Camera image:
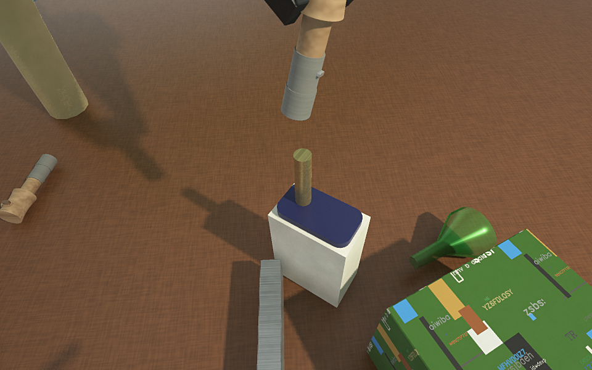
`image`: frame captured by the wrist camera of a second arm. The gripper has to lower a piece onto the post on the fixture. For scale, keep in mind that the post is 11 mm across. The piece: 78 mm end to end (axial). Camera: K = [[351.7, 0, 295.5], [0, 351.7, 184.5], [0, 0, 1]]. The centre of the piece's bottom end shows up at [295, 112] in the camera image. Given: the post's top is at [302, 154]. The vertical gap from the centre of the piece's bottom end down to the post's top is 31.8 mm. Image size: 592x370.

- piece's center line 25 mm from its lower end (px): [306, 67]
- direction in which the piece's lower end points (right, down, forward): [-0.20, 0.71, 0.67]
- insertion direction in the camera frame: [0.03, 0.63, 0.78]
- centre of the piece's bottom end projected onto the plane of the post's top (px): [297, 154]
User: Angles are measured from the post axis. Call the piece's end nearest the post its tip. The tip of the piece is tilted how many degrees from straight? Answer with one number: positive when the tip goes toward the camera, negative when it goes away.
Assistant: +7°
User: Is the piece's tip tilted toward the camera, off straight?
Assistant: Yes.
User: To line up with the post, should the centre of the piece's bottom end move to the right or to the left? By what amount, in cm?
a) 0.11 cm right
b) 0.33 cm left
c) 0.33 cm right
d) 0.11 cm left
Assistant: c
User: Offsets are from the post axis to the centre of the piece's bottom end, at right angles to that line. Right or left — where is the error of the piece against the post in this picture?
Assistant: Left
